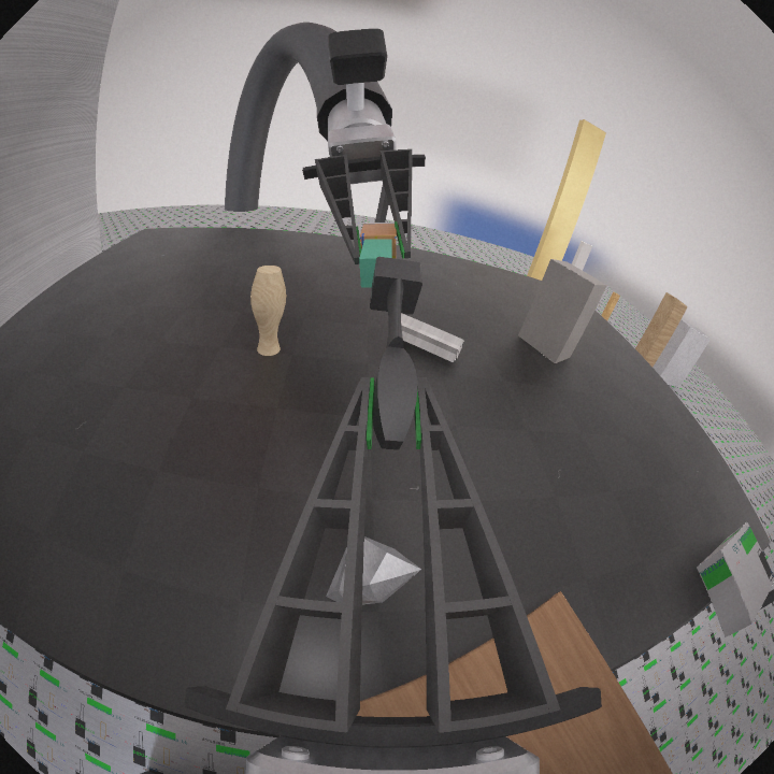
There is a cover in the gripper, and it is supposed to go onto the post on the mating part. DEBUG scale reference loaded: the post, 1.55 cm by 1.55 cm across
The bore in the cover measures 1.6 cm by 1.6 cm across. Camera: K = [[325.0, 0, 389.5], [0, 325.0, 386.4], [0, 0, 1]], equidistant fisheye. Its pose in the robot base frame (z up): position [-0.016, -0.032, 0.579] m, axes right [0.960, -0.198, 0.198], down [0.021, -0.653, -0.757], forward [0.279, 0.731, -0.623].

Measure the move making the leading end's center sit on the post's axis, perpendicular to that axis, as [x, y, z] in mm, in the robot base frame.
[-9.0, 2.0, -2.4]
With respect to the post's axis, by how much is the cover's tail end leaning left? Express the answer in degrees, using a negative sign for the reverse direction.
0
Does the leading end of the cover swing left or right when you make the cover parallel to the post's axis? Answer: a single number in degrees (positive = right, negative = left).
0
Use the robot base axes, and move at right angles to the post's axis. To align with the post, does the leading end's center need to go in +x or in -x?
-x
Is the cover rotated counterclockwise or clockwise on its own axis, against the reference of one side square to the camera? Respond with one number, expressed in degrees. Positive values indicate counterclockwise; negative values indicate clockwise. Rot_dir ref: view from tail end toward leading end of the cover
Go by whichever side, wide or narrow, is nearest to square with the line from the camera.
-9
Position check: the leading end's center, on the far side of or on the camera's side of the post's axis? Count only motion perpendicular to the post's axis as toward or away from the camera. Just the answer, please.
camera's side
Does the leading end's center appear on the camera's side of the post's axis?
yes
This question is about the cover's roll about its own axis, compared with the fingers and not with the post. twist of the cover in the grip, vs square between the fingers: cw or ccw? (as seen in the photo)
cw
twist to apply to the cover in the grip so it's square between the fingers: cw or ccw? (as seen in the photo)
ccw
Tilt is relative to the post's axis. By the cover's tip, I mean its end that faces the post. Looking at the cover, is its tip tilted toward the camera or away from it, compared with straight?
toward
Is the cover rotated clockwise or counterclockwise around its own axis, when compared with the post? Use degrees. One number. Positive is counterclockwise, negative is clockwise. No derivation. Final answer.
-10
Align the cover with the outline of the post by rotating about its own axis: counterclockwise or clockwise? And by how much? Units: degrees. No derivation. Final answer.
counterclockwise, 10 degrees
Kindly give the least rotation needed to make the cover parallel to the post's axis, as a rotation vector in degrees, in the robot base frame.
[-16, 3, -2]
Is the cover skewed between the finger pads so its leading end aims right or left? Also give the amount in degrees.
right, 1 degree
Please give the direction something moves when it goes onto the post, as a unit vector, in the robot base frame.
[0.20, 0.98, 0.06]
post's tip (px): [375, 273]
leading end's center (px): [395, 275]
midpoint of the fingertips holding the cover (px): [393, 382]
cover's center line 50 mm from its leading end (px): [393, 360]
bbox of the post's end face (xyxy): [359, 258, 391, 287]
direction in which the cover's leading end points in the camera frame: [0.02, -0.86, 0.52]
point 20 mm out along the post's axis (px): [373, 290]
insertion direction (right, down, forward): [0.01, -0.68, 0.74]
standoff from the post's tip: 4.8 mm
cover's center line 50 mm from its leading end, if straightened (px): [396, 332]
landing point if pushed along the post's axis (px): [395, 272]
